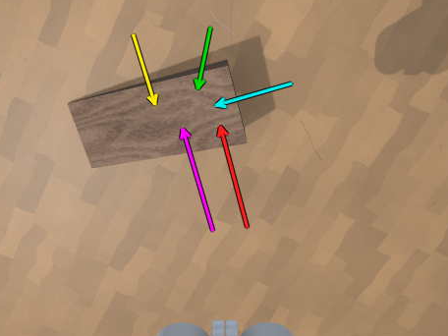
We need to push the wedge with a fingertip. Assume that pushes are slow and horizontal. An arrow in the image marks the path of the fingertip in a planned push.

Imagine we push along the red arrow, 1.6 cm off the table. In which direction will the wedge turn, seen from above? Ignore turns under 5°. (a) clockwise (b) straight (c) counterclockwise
c
